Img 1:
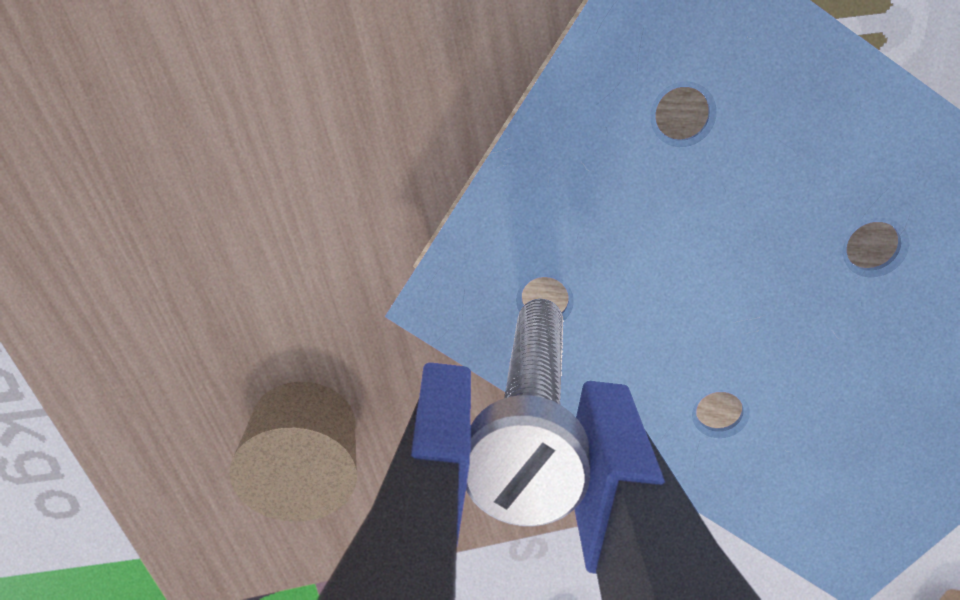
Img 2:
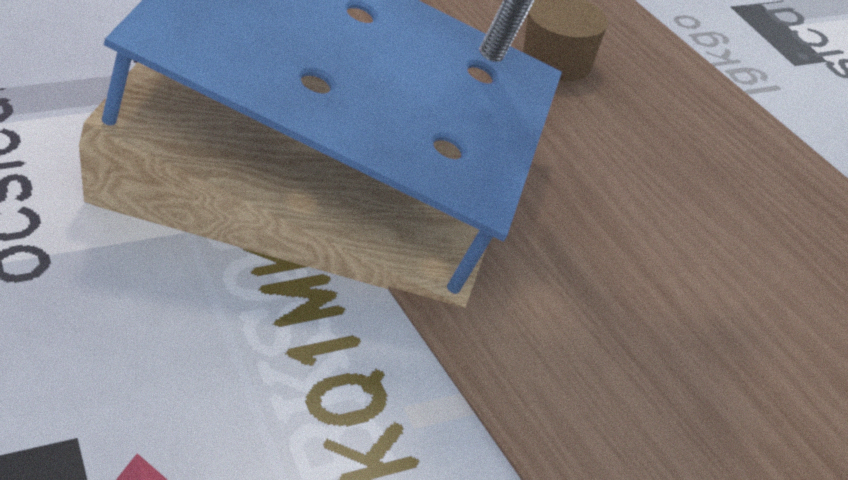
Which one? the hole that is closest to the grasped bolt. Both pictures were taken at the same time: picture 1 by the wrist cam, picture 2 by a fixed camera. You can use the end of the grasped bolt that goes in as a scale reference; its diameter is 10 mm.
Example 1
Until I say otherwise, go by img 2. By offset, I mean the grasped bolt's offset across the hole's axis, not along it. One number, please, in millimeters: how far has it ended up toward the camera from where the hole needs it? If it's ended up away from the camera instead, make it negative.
-1.1 mm
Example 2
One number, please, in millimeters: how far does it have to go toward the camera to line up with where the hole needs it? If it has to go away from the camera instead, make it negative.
+1.1 mm
